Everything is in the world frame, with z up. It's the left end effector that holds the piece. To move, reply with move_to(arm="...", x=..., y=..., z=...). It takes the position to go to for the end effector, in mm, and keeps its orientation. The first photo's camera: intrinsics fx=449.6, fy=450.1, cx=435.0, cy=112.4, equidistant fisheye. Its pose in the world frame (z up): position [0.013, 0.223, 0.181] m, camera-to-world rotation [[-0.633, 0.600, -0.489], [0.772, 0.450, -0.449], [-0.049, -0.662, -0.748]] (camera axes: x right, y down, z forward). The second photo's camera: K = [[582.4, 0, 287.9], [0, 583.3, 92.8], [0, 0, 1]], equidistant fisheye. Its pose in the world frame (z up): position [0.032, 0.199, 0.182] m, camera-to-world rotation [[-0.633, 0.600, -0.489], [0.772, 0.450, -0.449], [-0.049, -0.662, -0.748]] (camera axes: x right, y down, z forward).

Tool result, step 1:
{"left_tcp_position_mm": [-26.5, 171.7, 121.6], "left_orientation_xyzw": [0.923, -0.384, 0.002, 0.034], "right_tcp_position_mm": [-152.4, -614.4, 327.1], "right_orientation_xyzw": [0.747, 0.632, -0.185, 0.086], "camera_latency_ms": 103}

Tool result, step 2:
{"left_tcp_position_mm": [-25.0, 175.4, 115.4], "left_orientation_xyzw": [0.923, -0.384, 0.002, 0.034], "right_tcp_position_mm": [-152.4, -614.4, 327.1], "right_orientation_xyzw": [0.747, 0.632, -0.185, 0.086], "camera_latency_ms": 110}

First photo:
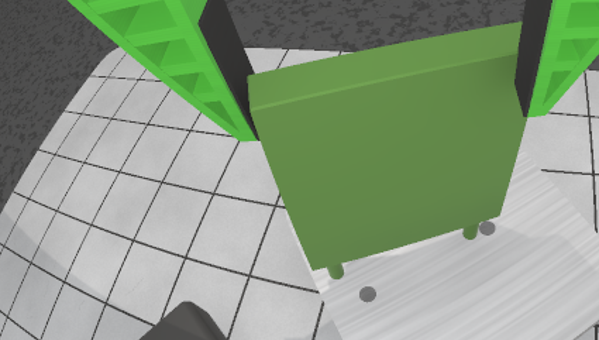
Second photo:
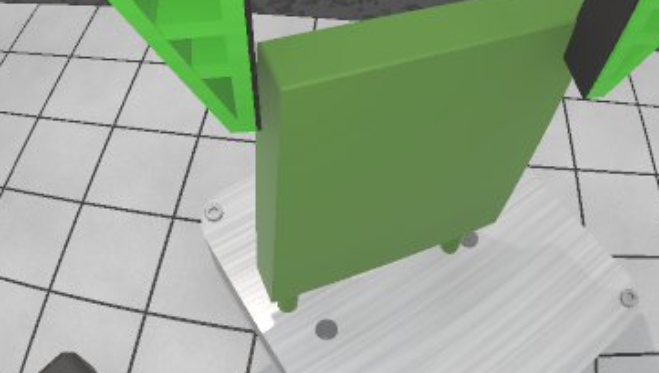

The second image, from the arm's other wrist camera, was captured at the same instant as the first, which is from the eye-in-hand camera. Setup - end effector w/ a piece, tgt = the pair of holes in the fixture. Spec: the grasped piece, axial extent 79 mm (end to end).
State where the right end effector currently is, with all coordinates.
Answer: [-152.4, -614.4, 327.1]

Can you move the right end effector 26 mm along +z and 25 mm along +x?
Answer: move_to(arm="right", x=-127.4, y=-614.4, z=353.1)

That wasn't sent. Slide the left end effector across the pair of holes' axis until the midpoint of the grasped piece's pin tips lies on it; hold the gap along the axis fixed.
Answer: move_to(arm="left", x=-28.9, y=182.1, z=115.4)
